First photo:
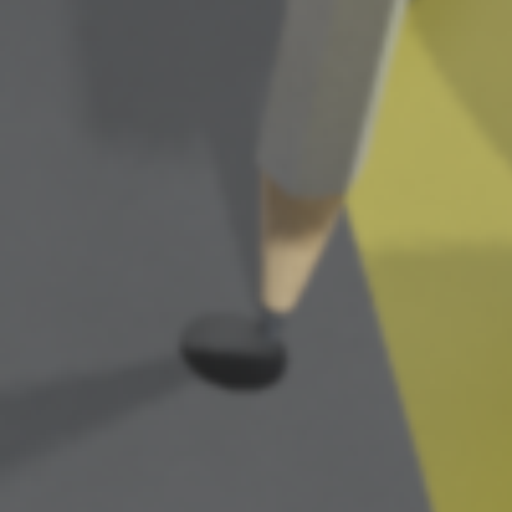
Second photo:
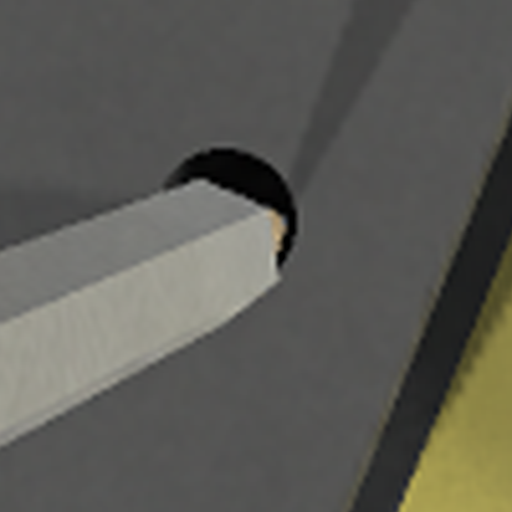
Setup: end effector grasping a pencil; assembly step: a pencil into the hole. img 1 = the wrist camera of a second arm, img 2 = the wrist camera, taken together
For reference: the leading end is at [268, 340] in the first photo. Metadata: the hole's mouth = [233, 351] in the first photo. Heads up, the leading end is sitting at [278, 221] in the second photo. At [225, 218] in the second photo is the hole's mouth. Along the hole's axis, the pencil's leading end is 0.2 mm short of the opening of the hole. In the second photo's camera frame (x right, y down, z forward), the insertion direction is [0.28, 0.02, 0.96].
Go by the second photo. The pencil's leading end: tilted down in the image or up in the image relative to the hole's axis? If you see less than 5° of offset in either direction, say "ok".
ok
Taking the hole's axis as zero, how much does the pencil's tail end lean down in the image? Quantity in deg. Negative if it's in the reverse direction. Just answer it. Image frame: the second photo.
0
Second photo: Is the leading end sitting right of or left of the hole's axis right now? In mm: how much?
Right, 2.8 mm
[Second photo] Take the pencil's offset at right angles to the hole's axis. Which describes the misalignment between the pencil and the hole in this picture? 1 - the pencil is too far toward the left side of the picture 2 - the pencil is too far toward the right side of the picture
2
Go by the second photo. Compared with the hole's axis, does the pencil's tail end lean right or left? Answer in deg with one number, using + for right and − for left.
-5
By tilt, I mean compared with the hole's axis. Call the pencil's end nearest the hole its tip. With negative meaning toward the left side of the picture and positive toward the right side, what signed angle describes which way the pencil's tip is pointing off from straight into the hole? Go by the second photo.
+5°
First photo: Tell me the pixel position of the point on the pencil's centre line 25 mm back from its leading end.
[334, 56]
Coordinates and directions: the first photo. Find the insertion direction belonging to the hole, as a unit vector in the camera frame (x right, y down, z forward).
[-0.16, 0.64, 0.75]
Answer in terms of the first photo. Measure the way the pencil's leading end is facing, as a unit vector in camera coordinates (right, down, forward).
[-0.08, 0.62, 0.78]
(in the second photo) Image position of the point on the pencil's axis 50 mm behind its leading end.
[28, 335]
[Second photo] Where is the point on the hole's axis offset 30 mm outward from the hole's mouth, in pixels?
[146, 284]
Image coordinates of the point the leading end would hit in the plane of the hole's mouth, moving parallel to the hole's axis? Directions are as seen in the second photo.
[278, 220]
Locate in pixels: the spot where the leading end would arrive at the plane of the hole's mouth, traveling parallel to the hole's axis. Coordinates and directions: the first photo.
[268, 342]
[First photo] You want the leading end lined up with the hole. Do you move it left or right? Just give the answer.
Left
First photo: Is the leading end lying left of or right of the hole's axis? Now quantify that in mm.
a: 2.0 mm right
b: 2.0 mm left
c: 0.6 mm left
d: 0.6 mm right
a
